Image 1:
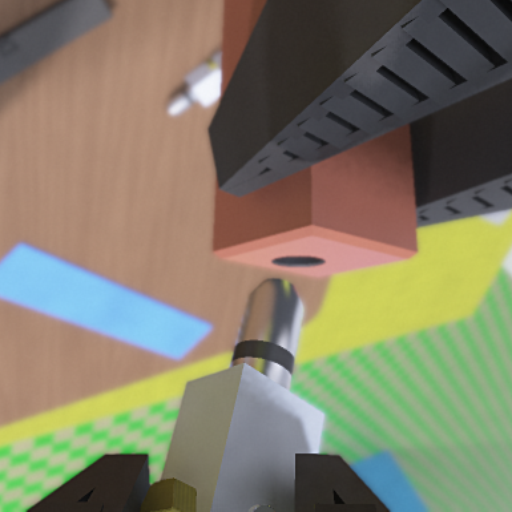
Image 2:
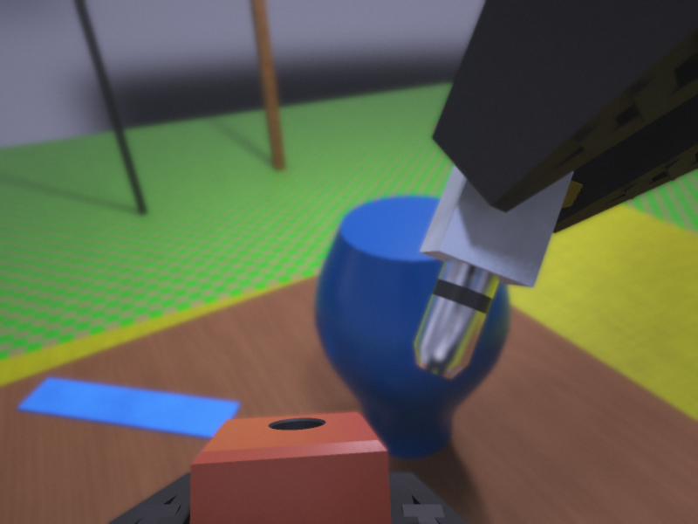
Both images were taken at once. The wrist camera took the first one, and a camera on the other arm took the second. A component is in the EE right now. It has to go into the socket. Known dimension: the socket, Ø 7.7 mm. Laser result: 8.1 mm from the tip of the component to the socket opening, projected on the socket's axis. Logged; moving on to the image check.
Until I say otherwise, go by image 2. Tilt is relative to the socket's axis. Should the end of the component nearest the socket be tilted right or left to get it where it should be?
right
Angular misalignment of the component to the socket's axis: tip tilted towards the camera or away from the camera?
away
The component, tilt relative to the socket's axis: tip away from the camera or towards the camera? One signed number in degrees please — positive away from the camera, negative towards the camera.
6
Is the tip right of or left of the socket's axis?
right
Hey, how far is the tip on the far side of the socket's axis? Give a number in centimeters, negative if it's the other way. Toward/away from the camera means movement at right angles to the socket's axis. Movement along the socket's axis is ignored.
-1.19
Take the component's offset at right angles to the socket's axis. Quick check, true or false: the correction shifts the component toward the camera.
False
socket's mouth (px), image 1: x=298, y=261
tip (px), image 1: x=278, y=288
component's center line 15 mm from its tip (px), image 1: x=252, y=411
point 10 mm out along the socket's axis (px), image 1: x=298, y=329
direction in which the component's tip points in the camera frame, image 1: [0.18, -0.68, 0.71]
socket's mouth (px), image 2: x=297, y=423
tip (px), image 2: x=434, y=370
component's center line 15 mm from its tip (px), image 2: x=476, y=257
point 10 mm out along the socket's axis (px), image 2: x=295, y=354
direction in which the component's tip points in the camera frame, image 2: [-0.36, 0.93, -0.03]
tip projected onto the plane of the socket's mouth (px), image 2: x=438, y=438
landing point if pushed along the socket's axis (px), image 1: x=279, y=223
